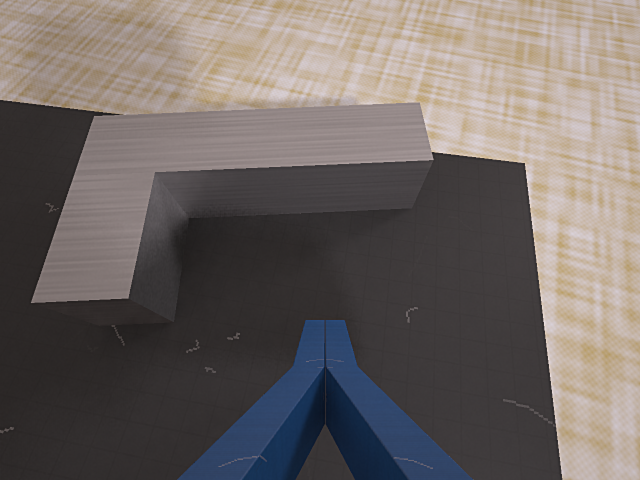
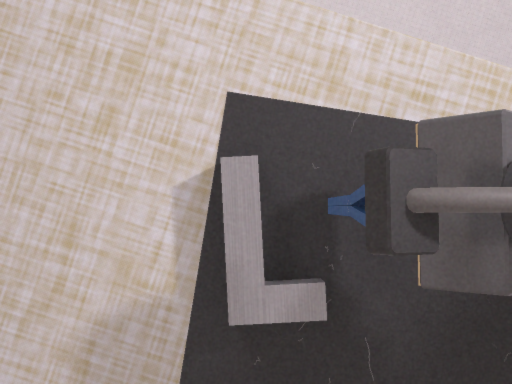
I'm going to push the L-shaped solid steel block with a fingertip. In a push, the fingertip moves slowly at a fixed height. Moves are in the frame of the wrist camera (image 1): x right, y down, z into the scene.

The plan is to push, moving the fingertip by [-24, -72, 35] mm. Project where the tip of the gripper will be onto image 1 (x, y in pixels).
[266, 148]

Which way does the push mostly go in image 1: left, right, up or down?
up

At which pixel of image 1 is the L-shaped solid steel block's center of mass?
[230, 186]

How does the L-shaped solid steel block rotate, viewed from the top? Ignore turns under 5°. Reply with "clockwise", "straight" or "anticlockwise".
anticlockwise
